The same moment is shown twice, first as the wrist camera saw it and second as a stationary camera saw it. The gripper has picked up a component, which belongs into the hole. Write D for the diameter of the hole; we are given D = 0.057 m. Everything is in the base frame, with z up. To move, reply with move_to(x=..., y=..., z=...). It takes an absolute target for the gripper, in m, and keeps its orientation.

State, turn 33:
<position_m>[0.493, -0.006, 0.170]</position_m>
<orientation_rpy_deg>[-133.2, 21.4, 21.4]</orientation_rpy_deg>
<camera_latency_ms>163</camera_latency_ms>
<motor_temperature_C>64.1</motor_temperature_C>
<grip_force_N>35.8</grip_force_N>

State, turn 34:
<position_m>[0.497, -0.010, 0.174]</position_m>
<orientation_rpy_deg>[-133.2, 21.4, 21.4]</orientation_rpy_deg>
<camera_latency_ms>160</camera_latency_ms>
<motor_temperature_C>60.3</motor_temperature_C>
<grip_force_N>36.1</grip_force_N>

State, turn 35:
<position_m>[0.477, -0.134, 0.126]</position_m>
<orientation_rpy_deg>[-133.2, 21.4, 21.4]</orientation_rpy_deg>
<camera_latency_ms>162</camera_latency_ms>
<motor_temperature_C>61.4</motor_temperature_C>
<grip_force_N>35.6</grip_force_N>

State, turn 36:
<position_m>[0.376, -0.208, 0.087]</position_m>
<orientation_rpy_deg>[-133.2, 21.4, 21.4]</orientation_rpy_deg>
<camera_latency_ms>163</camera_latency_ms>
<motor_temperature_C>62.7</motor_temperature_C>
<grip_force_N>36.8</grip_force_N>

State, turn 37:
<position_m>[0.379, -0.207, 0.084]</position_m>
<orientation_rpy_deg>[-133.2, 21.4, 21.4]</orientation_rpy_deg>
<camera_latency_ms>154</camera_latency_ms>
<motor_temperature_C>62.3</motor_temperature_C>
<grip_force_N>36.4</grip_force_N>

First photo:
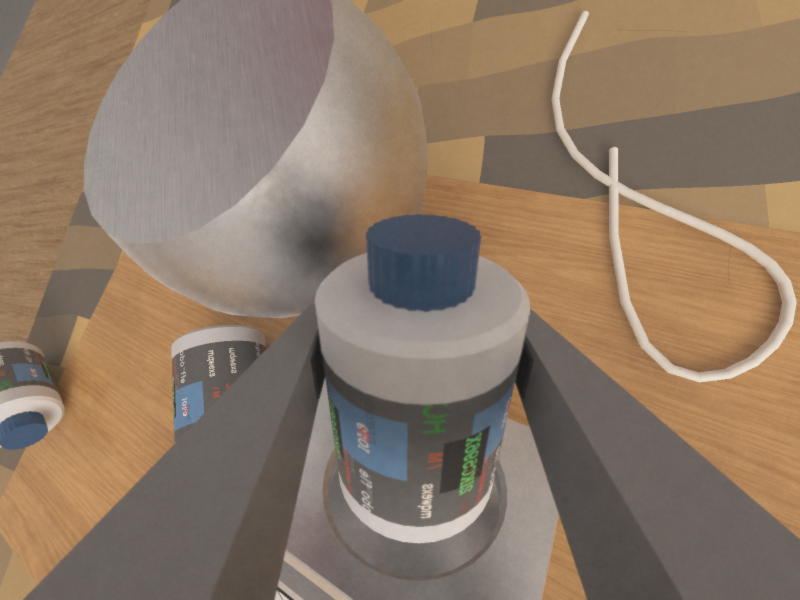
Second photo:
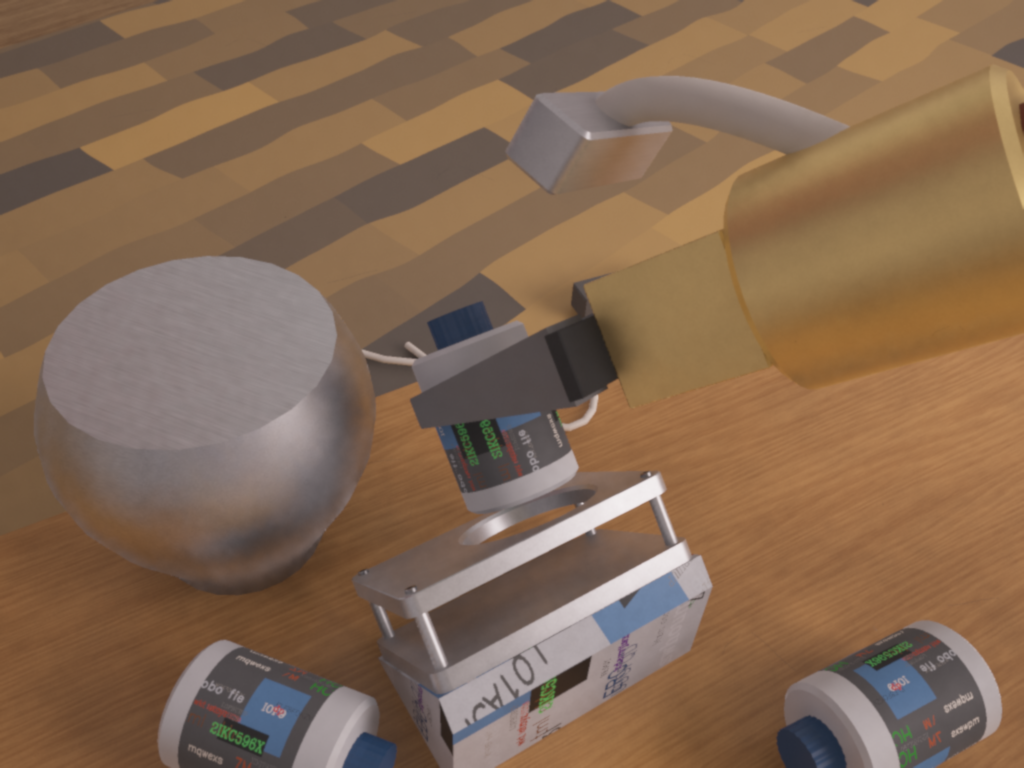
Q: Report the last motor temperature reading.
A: 62.3 C

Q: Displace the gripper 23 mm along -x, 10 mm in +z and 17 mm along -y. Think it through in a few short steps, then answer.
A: Now at [0.379, -0.207, 0.084]
Move by [-0.023, -0.017, 0.010]
x: 0.379 - 0.023 = 0.356
y: -0.207 - 0.017 = -0.224
z: 0.084 + 0.010 = 0.094
Answer: move_to(x=0.356, y=-0.224, z=0.094)

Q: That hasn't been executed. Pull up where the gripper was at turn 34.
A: [0.497, -0.010, 0.174]
